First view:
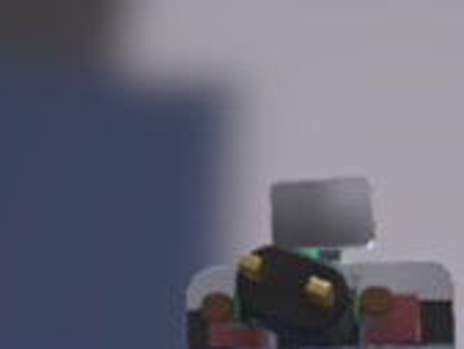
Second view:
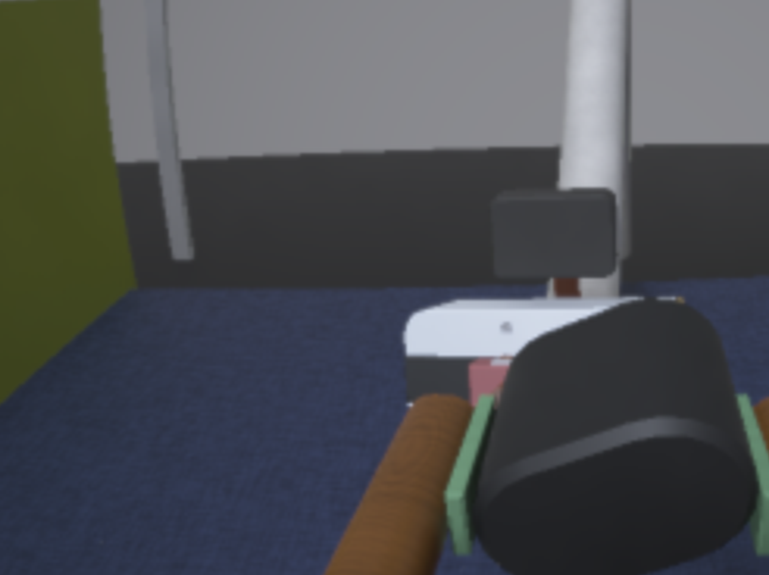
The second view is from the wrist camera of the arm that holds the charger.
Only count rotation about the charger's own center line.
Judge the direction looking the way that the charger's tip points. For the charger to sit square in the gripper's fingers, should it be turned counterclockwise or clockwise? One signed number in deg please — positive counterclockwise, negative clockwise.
-23

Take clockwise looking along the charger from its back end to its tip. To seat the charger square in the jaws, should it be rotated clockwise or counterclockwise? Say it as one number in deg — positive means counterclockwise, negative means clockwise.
-23

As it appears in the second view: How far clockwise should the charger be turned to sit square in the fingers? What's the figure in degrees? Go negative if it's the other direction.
23

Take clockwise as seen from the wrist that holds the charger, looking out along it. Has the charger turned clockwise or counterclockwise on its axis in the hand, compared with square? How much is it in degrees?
counterclockwise, 23 degrees

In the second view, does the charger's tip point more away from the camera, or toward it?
away
